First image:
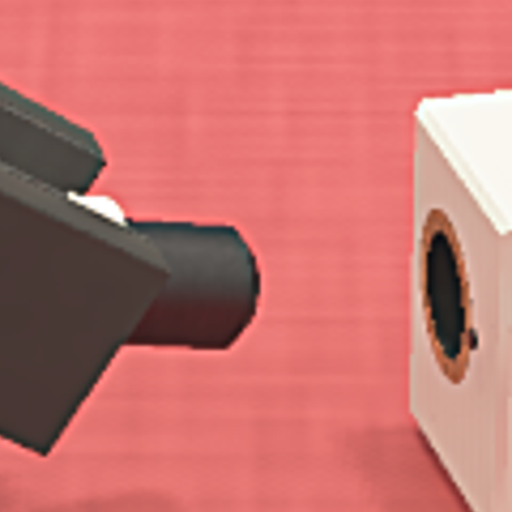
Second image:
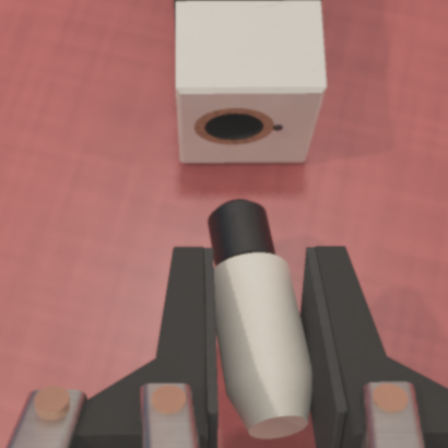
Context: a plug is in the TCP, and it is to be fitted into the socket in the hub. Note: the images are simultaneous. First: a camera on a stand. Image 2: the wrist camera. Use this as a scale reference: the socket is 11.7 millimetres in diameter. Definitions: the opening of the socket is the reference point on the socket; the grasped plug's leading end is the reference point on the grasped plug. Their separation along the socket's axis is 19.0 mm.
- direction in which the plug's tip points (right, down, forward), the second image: [-0.14, -0.82, 0.56]
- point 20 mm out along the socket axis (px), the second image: (236, 221)
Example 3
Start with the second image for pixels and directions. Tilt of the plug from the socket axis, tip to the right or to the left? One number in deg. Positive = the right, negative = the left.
-8
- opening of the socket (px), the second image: (234, 127)
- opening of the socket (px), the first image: (445, 295)
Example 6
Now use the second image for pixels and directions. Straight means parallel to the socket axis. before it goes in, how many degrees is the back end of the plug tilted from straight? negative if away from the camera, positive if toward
+14°
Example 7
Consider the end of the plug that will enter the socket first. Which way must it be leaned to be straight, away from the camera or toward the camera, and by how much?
Toward the camera, 14°
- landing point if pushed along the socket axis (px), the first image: (445, 265)
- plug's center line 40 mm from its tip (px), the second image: (275, 415)
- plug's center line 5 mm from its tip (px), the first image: (189, 285)
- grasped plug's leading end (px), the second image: (235, 211)
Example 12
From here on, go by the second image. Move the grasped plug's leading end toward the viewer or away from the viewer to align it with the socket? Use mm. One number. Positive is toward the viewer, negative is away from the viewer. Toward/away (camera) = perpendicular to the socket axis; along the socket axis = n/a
-3
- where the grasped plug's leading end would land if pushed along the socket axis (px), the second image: (233, 120)
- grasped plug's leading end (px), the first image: (240, 288)
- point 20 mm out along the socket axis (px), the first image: (230, 321)
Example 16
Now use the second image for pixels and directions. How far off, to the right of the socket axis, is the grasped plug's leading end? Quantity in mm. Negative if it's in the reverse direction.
0
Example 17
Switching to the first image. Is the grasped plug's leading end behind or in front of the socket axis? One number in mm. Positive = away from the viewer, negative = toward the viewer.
-1
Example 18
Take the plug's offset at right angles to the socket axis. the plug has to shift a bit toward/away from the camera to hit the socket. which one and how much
away, 1 mm
